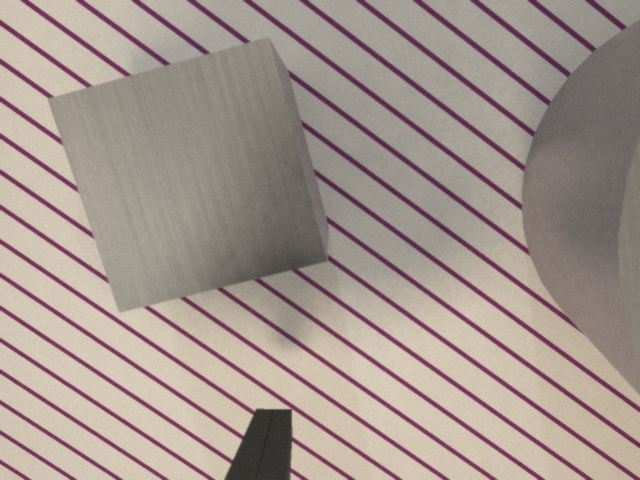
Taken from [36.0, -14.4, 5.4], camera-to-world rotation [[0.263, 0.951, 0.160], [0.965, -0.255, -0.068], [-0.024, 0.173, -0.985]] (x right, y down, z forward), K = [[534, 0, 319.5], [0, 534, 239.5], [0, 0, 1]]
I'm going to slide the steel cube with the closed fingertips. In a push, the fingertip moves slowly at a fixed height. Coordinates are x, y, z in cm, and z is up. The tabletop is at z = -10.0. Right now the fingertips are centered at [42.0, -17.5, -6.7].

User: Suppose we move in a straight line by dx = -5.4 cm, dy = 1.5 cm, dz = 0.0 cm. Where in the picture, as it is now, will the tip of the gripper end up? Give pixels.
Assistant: [270, 191]

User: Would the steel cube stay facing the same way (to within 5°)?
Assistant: No.

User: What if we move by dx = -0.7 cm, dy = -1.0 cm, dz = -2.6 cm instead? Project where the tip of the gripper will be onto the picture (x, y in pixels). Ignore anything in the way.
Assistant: [244, 360]
